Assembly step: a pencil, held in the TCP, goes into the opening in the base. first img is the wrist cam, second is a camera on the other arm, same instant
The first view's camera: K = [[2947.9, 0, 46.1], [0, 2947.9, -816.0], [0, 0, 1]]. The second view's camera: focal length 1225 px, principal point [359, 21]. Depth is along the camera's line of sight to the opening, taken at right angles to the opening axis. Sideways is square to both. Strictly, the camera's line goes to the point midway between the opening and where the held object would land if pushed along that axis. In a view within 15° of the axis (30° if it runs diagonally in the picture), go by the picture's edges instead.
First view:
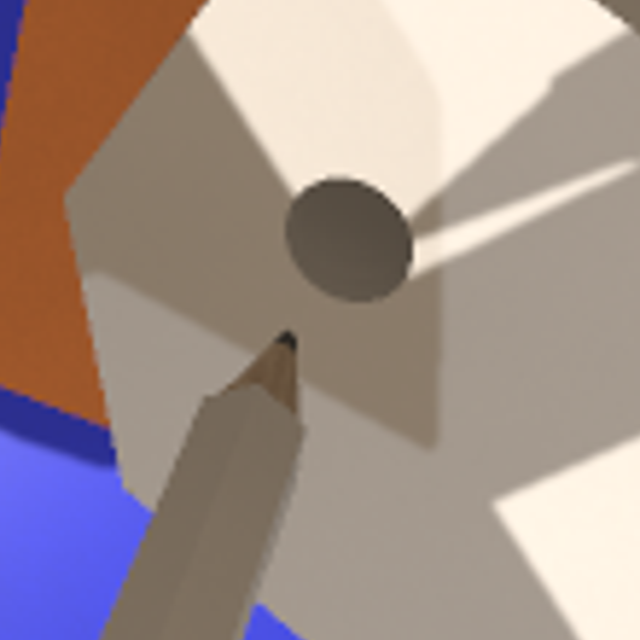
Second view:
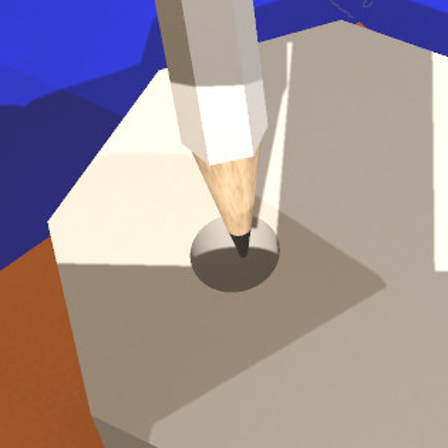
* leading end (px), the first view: [289, 335]
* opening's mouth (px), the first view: [349, 240]
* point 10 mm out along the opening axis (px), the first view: [313, 309]
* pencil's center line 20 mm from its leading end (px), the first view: [240, 463]
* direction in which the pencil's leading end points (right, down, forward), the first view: [0.24, -0.03, 0.97]
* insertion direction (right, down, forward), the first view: [0.34, -0.15, 0.93]
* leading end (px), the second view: [243, 254]
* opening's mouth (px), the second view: [235, 252]
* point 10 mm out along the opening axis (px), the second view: [226, 200]
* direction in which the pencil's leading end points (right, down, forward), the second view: [0.04, 0.77, 0.64]
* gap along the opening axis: 0.71 cm
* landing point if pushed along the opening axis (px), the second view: [249, 289]
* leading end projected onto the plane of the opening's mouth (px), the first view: [315, 286]
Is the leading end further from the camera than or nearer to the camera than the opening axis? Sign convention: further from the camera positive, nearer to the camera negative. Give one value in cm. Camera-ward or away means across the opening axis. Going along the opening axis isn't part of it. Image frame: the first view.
0.47
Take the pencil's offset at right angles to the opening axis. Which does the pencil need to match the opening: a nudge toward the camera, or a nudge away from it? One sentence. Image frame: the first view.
It needs a nudge toward the camera.
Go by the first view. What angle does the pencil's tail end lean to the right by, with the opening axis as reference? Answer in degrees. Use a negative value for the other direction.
3
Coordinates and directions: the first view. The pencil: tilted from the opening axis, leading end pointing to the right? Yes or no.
no
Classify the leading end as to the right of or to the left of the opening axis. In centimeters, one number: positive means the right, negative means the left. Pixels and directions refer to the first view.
-0.06
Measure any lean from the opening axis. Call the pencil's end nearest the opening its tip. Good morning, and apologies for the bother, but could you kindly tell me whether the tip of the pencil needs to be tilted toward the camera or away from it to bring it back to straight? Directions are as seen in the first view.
Toward
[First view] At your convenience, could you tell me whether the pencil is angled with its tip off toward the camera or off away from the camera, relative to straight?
Away
